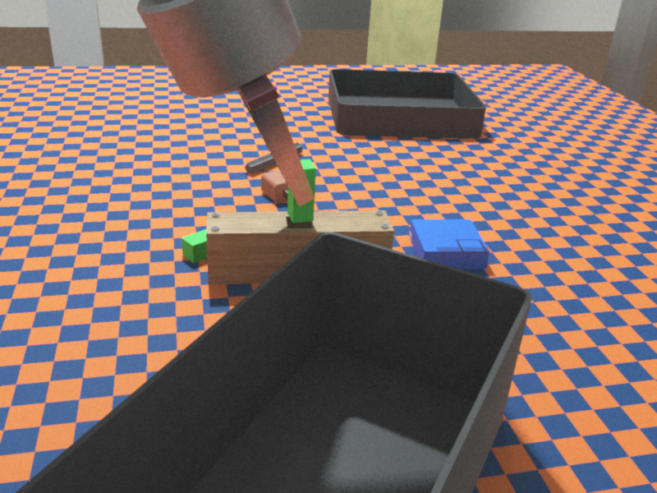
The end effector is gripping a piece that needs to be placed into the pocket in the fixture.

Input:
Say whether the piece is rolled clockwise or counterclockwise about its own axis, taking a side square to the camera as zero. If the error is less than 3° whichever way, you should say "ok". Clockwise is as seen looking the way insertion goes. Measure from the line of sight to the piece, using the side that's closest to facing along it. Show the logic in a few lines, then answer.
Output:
Across its tip, its midline runs from [290, 218] to [310, 216]
Square to the camera, that would run from [289, 216] to [311, 217]
So it's rolled about 16° counterclockwise
Final answer: Counterclockwise
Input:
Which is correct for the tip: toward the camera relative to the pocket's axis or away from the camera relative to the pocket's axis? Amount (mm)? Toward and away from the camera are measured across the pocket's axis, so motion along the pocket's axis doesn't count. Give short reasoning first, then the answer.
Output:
Tip at [300, 217], pocket at [299, 222]
Gap along the axis ≈ 3.3 mm
Pushed straight in, it lands at [300, 221]
Its miss has a component of 0.8 px away from the camera
Scale that way ≈ 0.7 px/mm
Offset = 0.8 / 0.7 = 1.1 mm
Final answer: Away, 1.1 mm
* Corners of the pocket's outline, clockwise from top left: [285, 216], [311, 216], [313, 228], [287, 228]
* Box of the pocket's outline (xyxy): [285, 216, 313, 228]
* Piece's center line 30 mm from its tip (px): [301, 175]
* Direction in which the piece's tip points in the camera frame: [-0.06, 0.86, 0.51]
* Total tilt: 1°
